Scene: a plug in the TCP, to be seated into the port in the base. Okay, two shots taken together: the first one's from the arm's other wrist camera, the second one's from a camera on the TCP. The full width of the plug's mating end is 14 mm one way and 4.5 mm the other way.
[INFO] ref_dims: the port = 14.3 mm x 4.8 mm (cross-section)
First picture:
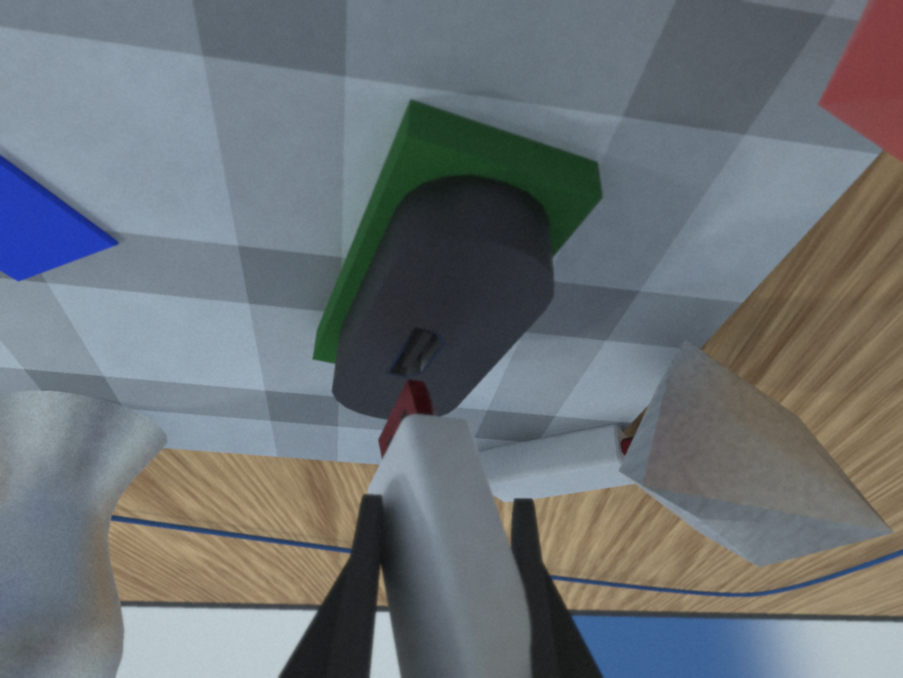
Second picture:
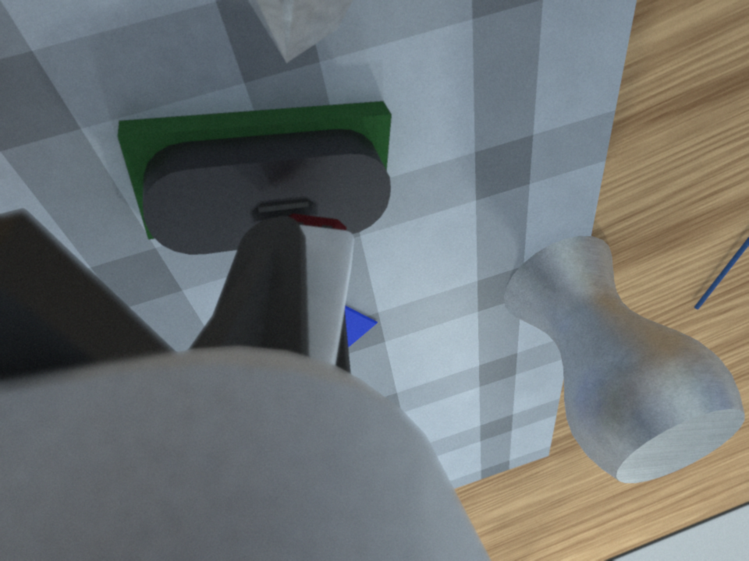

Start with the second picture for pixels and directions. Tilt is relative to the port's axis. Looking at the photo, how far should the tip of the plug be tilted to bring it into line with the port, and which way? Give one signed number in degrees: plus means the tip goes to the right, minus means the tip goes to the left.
-17°
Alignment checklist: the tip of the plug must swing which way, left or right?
left
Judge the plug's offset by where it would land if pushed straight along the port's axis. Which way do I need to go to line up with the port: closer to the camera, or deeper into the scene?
Closer to the camera.
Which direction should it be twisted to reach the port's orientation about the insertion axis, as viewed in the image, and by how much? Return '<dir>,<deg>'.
counterclockwise,4
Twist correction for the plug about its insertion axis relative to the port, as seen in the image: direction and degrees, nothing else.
counterclockwise 4°
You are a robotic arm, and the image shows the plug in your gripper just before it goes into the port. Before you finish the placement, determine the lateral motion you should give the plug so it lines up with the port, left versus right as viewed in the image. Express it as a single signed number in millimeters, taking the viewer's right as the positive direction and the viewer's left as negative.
-5.5 mm
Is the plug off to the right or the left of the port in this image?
The right
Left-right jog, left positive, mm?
5.5 mm
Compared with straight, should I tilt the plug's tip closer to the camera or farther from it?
Closer to the camera.
